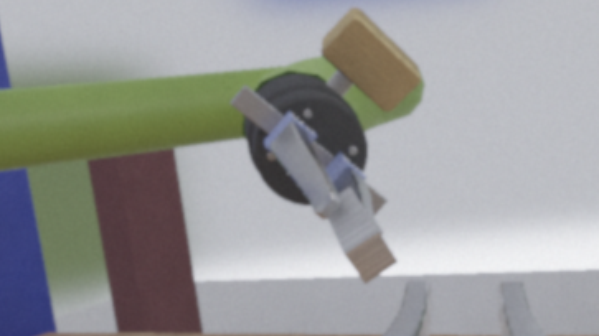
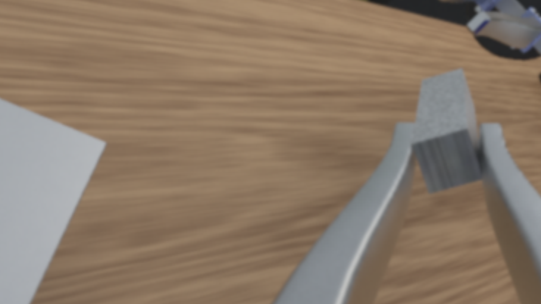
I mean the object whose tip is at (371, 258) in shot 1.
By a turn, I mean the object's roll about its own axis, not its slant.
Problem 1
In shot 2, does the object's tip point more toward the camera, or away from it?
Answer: Away
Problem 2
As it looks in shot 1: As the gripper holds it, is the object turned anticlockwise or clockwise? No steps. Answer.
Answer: Clockwise
